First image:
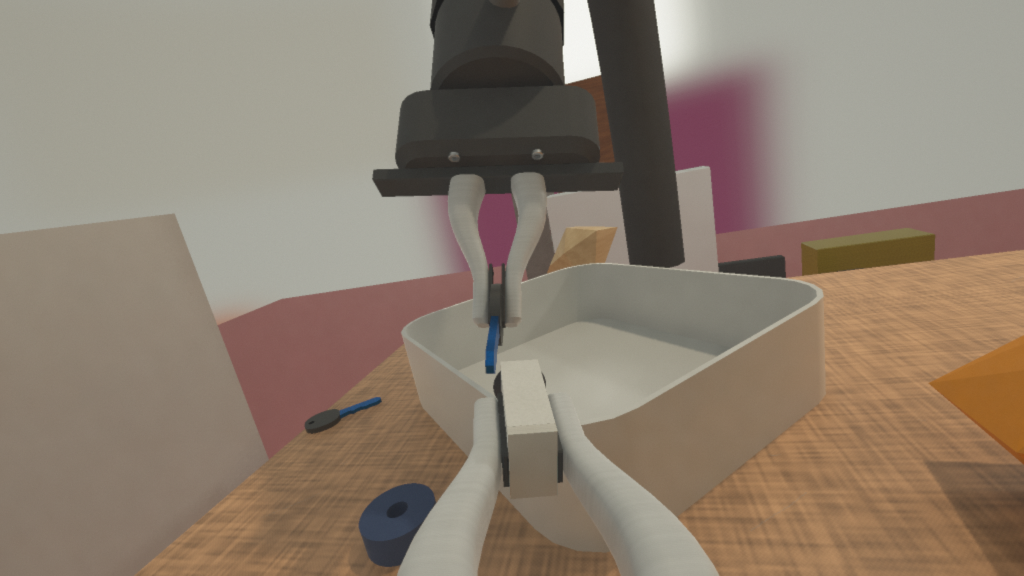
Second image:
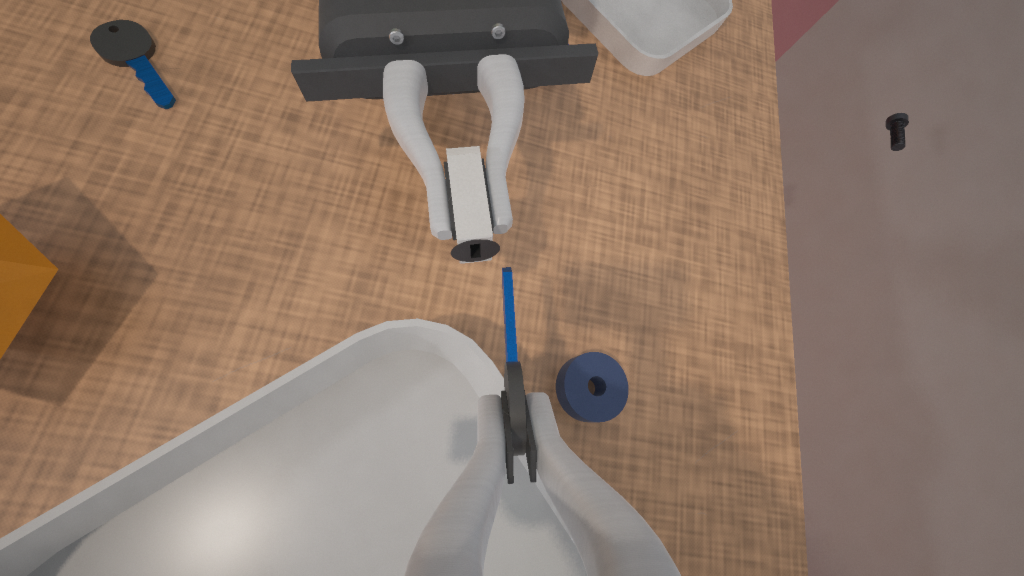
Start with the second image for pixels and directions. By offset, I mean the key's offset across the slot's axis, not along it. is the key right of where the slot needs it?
yes
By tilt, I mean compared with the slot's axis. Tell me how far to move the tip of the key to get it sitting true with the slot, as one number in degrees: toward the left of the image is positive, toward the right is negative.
5°
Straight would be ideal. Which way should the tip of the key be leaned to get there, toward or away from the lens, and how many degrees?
Toward the lens, 3°
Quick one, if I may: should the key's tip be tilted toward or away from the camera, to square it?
Toward
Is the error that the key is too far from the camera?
No
